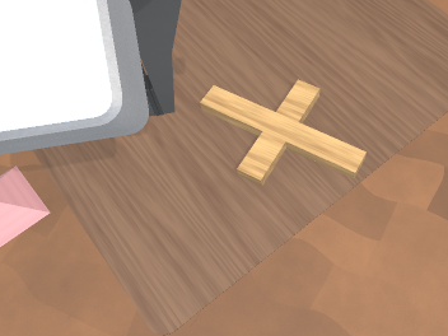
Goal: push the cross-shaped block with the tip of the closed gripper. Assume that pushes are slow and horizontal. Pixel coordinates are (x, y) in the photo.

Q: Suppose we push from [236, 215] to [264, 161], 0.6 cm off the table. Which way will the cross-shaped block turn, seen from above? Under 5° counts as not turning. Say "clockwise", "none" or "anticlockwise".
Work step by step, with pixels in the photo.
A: In the photo, it goes mostly up.
The center of mass is at [280, 130].
The push's line passes through the center of mass.
Pushing up, through the center of mass, slides it with almost no turn.
Answer: none
